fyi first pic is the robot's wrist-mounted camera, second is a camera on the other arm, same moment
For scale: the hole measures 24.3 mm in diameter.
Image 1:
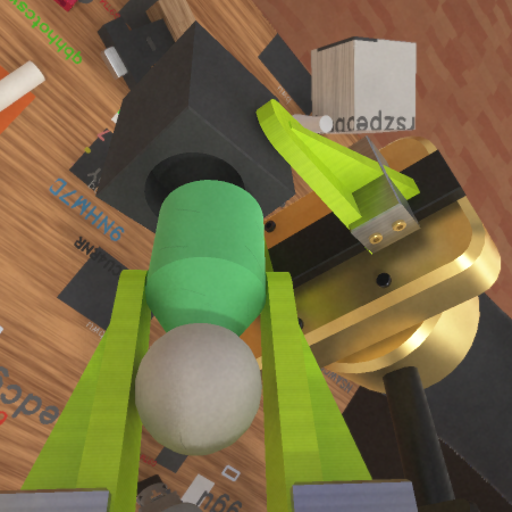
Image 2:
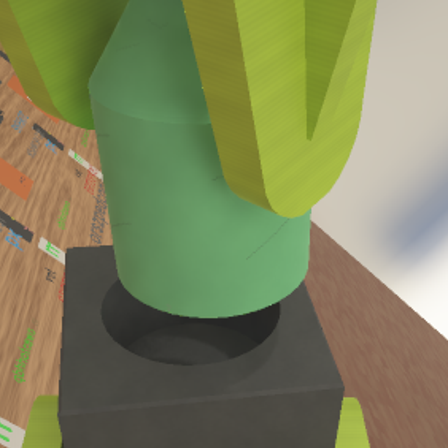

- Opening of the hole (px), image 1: (195, 194)
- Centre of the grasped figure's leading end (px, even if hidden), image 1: (211, 219)
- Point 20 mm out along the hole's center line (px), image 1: (192, 253)
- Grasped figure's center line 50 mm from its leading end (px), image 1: (195, 432)
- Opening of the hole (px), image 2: (191, 305)
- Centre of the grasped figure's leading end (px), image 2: (213, 262)
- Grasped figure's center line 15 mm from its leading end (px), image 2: (207, 150)
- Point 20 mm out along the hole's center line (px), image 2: (188, 172)
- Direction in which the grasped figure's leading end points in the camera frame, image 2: [-0.01, 0.77, 0.64]
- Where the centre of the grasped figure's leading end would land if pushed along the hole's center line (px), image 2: (213, 317)
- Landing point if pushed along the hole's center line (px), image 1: (212, 195)
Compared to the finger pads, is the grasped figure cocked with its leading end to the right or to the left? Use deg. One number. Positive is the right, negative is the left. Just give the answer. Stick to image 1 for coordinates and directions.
+2.3
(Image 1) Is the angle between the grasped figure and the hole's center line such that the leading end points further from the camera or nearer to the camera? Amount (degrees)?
Nearer, 0.9°
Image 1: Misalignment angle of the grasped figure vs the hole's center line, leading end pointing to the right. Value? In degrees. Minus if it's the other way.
+2.3
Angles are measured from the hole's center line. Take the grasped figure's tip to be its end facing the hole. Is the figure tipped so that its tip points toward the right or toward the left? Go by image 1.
Its tip points toward the right.
